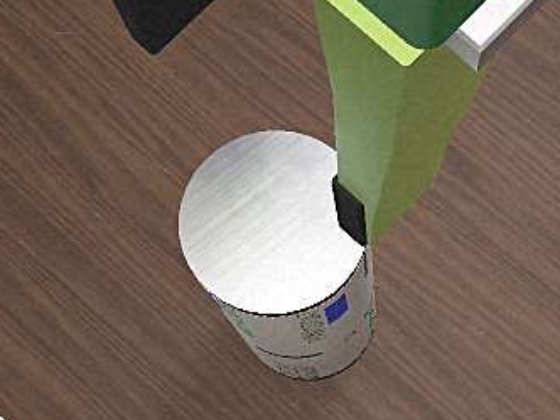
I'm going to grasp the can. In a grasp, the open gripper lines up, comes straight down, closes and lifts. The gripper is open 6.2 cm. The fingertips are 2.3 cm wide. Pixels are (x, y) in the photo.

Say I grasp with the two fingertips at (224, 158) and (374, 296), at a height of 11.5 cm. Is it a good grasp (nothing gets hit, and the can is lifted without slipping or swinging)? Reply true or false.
true
